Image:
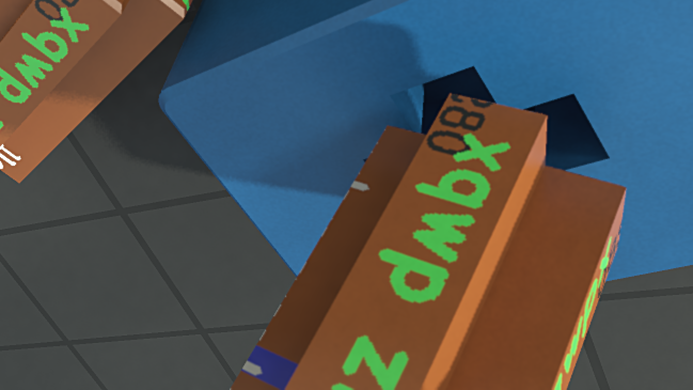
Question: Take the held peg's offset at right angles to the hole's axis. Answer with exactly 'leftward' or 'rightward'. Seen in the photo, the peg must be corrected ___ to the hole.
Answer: leftward
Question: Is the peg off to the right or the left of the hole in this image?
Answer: The right
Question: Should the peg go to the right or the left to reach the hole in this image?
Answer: The left
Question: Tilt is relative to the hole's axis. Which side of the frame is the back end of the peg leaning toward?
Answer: Left
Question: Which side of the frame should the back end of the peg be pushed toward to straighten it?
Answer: Right
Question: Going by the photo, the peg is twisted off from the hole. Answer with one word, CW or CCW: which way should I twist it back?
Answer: CCW
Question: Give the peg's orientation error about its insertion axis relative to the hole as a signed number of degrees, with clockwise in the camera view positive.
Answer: 25°
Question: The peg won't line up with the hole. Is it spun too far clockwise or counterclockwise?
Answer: It's spun 25° too far clockwise.
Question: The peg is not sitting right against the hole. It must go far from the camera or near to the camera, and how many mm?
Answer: Far from the camera, by 3 mm.
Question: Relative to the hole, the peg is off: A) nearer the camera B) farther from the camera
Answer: A
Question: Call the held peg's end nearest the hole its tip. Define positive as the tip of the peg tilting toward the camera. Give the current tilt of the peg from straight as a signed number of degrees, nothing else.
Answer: 7
